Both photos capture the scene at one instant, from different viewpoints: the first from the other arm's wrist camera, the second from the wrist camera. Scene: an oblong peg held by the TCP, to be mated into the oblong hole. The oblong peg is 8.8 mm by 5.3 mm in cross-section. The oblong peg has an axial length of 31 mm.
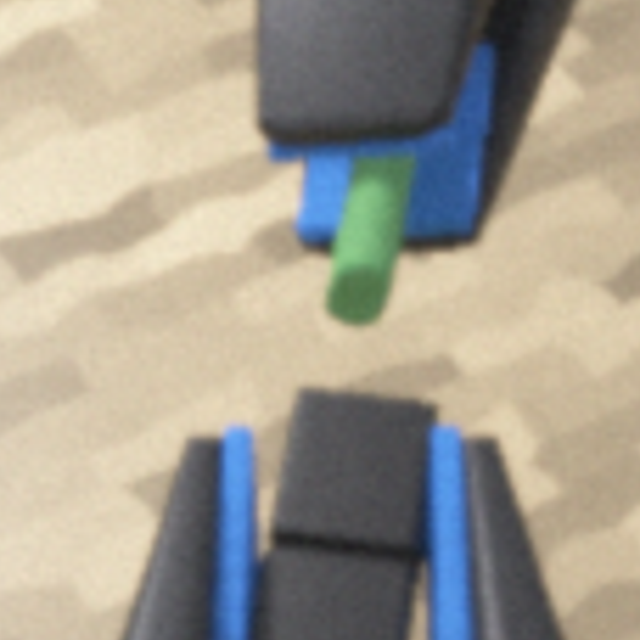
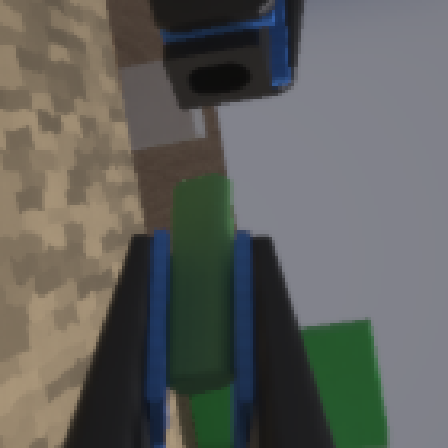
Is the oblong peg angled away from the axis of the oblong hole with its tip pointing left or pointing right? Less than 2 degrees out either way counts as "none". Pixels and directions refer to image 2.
none
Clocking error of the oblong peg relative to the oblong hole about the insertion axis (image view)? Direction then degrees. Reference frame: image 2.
CCW 13 deg
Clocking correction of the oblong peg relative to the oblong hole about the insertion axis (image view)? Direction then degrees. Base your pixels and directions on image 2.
CW 13 deg
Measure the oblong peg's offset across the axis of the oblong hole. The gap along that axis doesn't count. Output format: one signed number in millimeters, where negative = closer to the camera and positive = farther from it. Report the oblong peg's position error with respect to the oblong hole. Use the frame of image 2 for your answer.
3.8
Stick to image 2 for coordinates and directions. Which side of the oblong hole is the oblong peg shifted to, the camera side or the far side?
The far side, 3.8 mm.
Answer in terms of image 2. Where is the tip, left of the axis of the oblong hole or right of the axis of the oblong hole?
Left
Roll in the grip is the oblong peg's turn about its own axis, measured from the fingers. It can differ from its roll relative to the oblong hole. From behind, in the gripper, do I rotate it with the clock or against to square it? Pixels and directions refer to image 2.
with
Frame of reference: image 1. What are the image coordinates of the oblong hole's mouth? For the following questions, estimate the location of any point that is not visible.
(366, 446)
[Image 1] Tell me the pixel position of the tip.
(357, 300)
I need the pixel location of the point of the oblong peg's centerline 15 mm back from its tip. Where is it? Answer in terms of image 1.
(380, 173)
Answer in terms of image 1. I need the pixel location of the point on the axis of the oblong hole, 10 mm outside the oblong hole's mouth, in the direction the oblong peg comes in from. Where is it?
(383, 346)
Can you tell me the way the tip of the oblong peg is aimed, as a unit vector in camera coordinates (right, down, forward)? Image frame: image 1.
[-0.15, 0.83, -0.53]
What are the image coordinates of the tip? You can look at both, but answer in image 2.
(202, 186)
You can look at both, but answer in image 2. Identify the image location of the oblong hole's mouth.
(218, 79)
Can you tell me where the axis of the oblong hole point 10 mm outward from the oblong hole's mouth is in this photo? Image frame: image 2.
(218, 130)
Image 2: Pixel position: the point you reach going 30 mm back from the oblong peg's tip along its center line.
(200, 379)
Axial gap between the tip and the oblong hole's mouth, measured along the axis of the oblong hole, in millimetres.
17.0 mm
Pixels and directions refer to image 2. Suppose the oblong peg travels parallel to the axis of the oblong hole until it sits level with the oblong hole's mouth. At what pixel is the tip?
(203, 96)
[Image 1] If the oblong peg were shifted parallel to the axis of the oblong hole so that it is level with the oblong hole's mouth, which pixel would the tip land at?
(327, 463)
